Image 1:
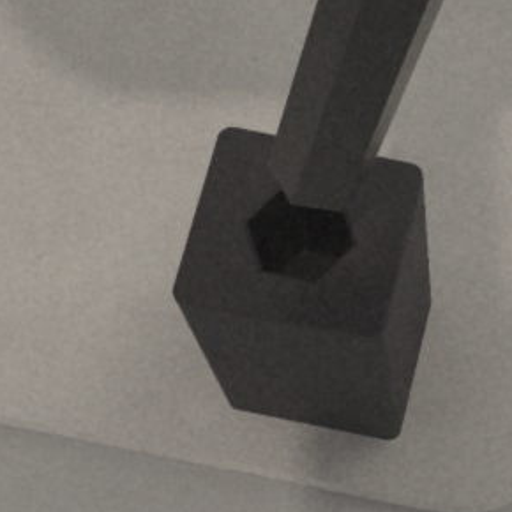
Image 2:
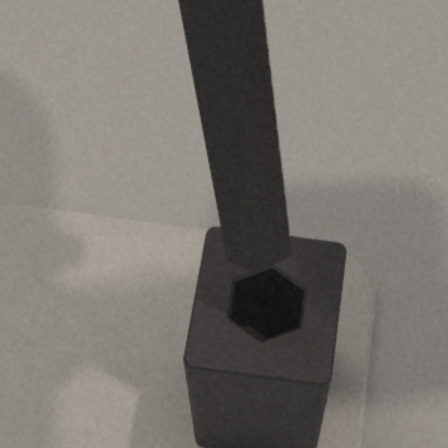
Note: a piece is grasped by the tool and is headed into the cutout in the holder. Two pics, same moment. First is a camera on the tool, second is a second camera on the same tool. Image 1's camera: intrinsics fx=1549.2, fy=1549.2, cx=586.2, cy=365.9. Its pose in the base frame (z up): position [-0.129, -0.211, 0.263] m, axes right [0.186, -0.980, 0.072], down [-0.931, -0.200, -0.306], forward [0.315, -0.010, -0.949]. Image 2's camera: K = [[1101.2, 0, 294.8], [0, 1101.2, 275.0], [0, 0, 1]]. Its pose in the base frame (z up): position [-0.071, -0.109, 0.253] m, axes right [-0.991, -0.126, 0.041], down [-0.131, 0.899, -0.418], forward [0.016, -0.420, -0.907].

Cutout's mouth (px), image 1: (299, 230)
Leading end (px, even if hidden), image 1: (317, 172)
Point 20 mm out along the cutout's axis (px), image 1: (279, 155)
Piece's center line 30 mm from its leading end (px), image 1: (376, 11)
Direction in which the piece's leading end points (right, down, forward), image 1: [-0.33, 0.38, 0.86]
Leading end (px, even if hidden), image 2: (258, 246)
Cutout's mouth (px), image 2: (267, 302)
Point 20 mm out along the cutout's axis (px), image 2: (269, 245)
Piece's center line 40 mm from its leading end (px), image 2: (225, 24)
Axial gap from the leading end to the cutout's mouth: 13.4 mm
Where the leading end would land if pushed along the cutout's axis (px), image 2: (258, 284)
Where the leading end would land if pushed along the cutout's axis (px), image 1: (328, 221)
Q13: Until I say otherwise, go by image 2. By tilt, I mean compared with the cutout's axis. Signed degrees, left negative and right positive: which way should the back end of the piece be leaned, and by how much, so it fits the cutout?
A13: +7°
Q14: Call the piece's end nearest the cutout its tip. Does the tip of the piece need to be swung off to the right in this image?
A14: No.
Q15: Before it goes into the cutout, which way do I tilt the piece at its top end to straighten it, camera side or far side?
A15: Camera side
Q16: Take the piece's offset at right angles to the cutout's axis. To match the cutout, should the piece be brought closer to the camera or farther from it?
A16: Closer
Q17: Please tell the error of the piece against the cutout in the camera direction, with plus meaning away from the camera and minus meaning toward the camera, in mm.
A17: +3.1 mm
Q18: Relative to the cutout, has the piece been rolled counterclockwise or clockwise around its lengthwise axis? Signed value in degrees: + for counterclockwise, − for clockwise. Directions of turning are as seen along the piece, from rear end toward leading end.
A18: 11
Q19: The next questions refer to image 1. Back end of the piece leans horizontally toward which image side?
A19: Right
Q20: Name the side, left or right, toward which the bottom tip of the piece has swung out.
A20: left
